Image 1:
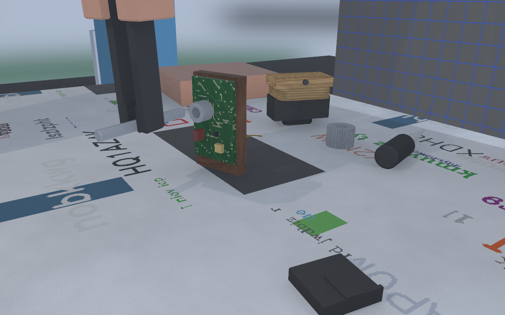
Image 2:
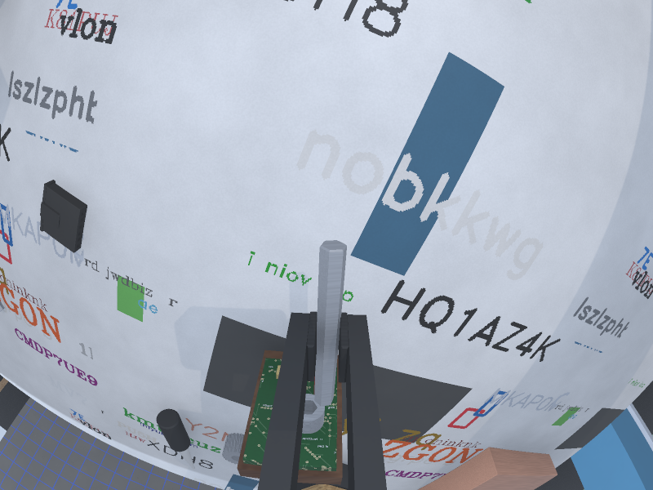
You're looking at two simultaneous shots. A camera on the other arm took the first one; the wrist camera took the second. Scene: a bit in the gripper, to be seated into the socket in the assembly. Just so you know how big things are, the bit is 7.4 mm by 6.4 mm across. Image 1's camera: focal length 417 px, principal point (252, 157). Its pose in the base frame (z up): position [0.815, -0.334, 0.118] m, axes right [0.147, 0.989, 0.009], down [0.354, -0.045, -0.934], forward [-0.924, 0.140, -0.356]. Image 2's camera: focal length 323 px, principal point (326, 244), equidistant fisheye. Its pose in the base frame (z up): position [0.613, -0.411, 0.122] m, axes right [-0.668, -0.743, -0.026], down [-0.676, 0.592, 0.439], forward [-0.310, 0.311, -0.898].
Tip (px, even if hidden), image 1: (182, 112)
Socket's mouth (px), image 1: (195, 112)
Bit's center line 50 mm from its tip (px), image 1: (120, 129)
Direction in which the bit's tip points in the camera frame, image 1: [0.59, -0.28, 0.76]
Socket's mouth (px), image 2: (307, 407)
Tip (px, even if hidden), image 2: (323, 399)
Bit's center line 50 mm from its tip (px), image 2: (330, 293)
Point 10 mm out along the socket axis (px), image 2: (307, 392)
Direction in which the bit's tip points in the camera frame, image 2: [-0.04, 0.90, 0.44]
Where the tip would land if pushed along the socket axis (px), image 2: (323, 409)
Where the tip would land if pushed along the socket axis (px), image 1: (189, 110)

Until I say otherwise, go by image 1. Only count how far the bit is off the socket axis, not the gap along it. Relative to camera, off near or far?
Far

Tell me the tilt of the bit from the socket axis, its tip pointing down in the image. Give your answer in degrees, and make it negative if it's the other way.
0

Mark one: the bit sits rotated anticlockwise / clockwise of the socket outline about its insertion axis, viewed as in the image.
anticlockwise

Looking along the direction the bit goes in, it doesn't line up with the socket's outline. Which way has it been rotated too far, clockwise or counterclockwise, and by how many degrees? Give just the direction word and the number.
counterclockwise 14
